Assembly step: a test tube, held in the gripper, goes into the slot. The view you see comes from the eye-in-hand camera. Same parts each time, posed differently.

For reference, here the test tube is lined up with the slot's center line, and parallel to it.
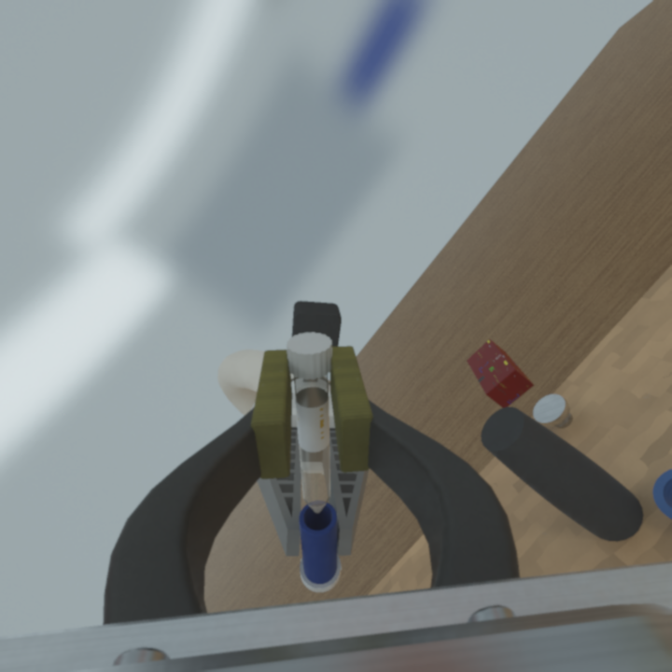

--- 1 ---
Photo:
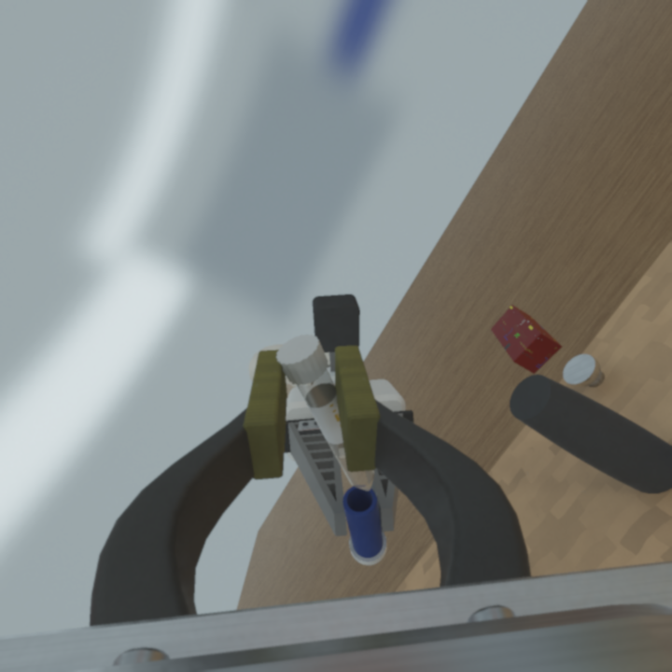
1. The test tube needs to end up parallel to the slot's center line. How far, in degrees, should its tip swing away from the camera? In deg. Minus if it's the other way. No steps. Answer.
-3

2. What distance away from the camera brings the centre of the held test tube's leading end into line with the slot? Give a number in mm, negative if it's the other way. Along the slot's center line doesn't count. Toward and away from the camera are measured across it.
4

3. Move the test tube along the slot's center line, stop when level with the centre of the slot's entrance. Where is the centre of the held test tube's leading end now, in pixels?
(370, 507)

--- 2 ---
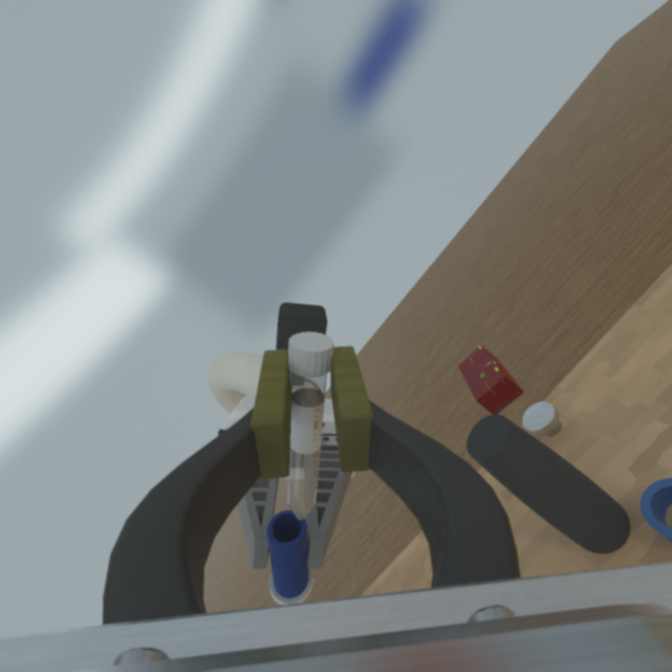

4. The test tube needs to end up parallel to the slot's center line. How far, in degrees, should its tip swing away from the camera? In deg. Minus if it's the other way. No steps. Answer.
2

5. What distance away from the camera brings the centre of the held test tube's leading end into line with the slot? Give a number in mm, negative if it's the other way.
-2

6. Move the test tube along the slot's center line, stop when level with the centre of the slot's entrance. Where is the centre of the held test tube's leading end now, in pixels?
(300, 520)

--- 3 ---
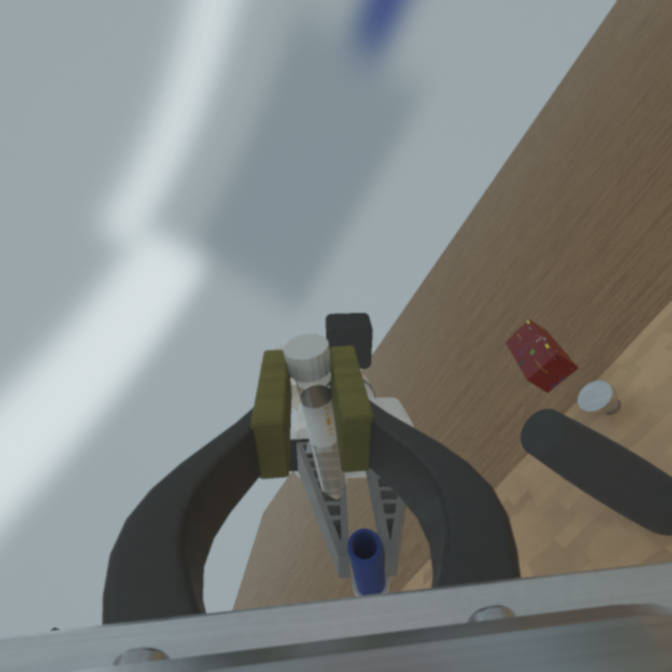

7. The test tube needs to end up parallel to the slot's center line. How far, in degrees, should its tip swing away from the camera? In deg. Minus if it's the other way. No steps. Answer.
-1

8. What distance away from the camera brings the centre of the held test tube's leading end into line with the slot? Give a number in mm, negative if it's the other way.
-5

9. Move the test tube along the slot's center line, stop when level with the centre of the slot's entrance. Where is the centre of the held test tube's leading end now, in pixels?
(345, 535)

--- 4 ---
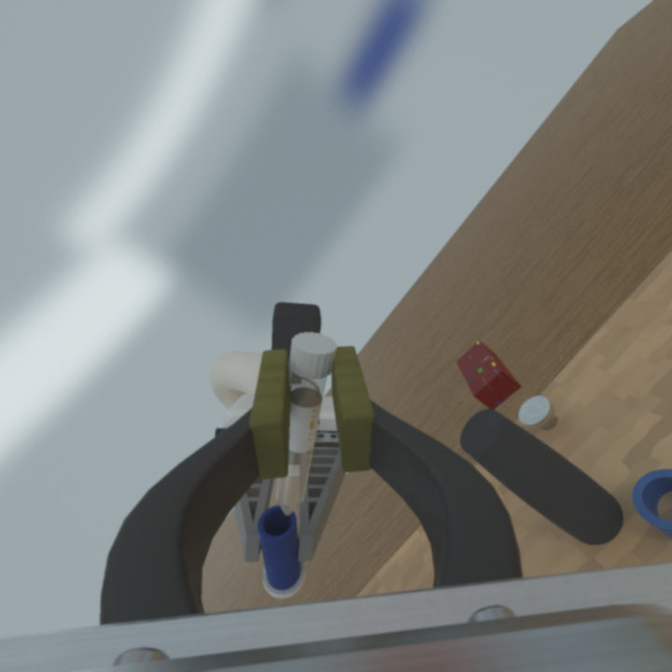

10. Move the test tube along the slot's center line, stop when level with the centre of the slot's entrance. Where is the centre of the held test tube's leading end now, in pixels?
(288, 519)
